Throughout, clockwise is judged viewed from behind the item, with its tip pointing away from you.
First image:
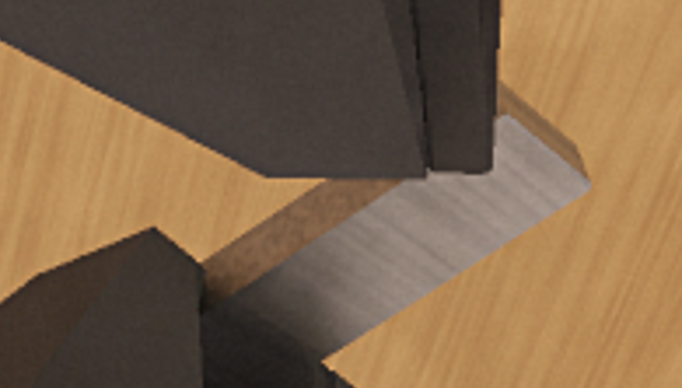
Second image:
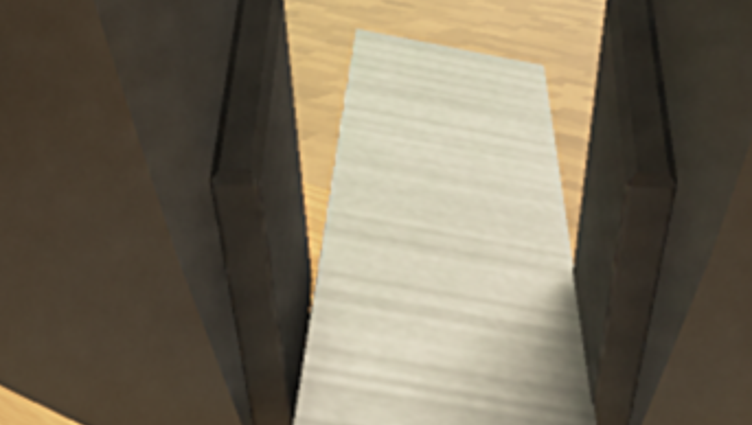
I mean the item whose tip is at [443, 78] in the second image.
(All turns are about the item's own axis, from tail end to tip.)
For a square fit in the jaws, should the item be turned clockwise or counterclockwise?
counterclockwise
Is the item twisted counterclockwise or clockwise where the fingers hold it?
clockwise
